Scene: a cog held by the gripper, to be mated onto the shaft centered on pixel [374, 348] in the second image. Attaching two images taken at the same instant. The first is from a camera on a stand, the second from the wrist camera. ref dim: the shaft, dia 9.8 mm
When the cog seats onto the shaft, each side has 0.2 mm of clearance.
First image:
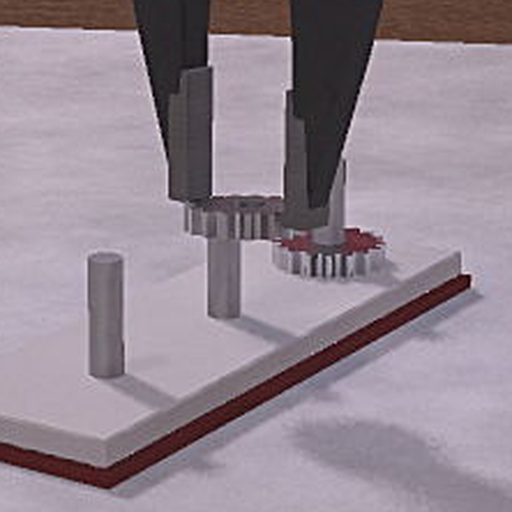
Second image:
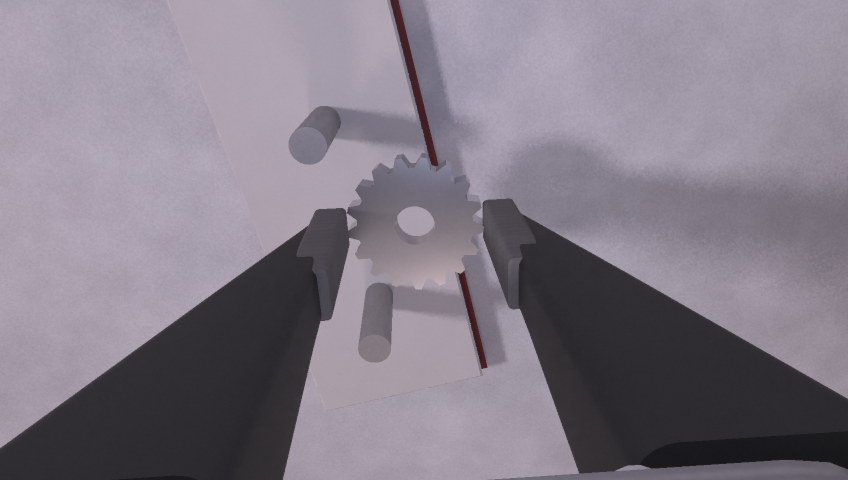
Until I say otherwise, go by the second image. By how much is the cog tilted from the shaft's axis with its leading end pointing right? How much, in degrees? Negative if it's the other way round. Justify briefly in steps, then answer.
Leading end at (416, 218)
10 mm back along its center line: (414, 228)
If it were straight, that would be at (417, 231)
The difference has a component of 3.1 px left
At about 3.98 px/mm, that's 3.1 / 3.98 = 0.8 mm
Its rear end leans asin(0.8 / 10) = 5° that way, so its leading end points right
=> 5
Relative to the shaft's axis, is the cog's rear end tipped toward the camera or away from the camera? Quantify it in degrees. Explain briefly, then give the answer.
If it were straight, the cog would be seen about 20° from end-on
It's seen about 16° from end-on
Its rear end leans 20 - 16 = 4° toward the camera, so its leading end points away from the camera
=> 4° toward
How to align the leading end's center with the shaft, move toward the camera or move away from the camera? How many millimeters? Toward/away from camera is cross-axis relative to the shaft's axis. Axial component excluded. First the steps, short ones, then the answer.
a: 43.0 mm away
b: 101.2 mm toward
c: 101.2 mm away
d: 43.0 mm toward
The second image: leading end at (416, 218), shaft at (374, 348)
The first image: leading end at (246, 230), shaft at (105, 257)
Let g be the gap along the axis, d the offset away from the second image's camera, and s the offset to the right in the second image
s ≈ 10.5 mm
In the second image it looks -35.0 mm out along the axis: 0.55 g + 0.83 d - 0.05 s = -35.0
In the first image it looks 7.5 mm out along the axis: 0.96 g - 0.18 d - 0.22 s = 7.5
Solving: g = 2.2 mm, d = -43.0 mm
=> a
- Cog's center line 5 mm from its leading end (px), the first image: (246, 212)
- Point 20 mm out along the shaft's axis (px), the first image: (104, 188)
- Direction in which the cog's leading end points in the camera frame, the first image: [0.03, 0.99, 0.15]
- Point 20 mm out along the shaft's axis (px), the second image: (370, 391)
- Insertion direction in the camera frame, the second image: [-0.04, -0.37, 0.93]
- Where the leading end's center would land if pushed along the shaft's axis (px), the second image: (416, 215)
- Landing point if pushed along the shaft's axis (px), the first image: (246, 237)
